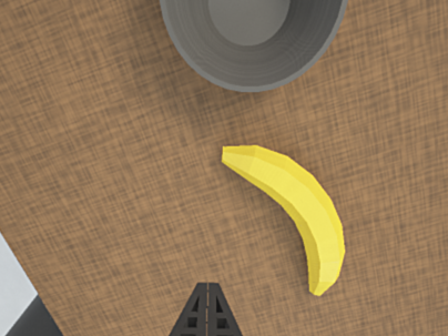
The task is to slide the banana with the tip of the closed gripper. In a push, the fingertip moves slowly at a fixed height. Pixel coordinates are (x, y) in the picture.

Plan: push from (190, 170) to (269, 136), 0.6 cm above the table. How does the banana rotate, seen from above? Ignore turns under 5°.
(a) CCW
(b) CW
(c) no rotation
b
